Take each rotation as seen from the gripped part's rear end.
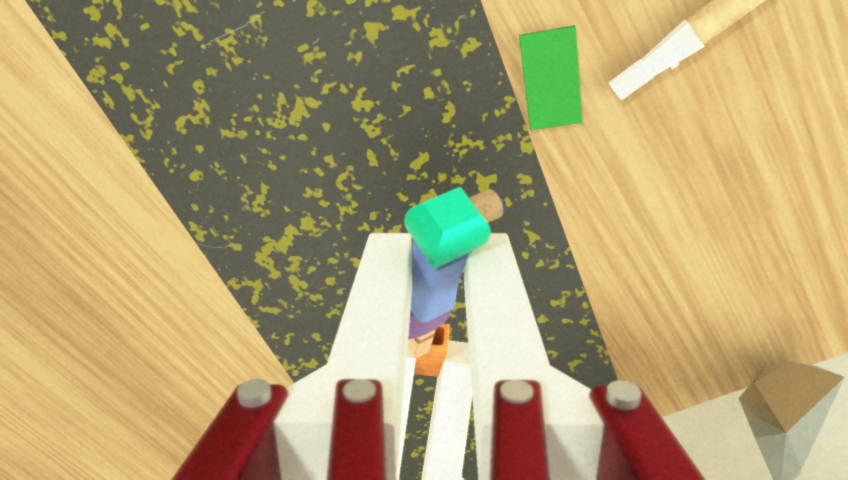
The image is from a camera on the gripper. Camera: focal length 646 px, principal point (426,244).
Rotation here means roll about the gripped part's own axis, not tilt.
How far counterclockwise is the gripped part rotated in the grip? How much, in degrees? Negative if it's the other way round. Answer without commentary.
32
